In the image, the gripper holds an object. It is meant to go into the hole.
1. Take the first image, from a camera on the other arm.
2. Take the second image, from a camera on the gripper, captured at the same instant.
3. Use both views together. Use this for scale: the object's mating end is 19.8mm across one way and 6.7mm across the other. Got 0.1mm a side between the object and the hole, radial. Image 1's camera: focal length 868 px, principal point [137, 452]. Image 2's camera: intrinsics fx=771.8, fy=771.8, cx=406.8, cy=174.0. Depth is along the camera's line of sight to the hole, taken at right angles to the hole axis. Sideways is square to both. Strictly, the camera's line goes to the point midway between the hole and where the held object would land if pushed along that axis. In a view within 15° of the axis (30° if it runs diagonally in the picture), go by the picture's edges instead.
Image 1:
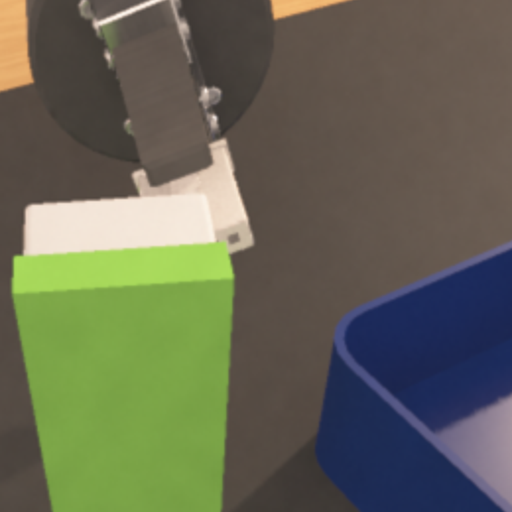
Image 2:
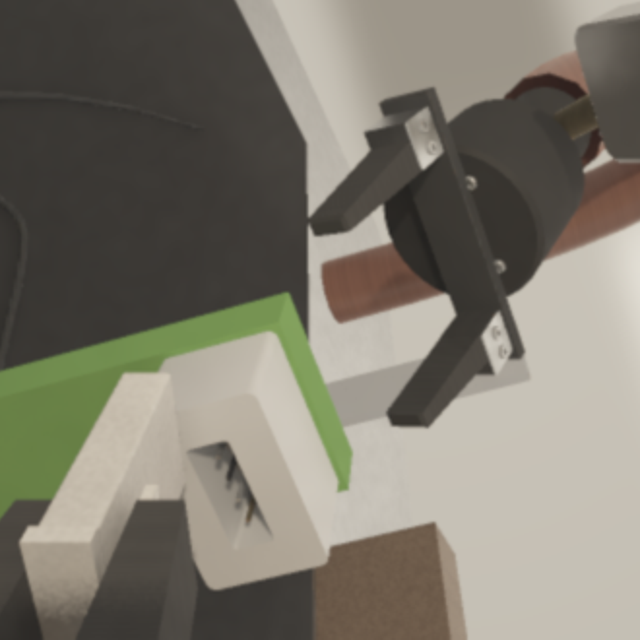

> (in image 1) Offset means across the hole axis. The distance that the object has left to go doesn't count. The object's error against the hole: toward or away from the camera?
Away
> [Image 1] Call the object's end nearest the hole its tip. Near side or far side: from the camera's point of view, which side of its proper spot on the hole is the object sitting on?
Far side
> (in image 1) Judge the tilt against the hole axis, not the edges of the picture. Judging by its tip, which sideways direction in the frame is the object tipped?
Right
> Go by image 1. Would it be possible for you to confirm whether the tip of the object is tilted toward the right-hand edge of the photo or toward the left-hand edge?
It is tilted toward the right-hand edge.
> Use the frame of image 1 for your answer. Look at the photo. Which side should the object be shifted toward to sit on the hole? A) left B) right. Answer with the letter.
A
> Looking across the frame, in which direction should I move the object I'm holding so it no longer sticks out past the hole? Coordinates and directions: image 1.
To the left.
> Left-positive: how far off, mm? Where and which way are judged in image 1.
-16.2 mm
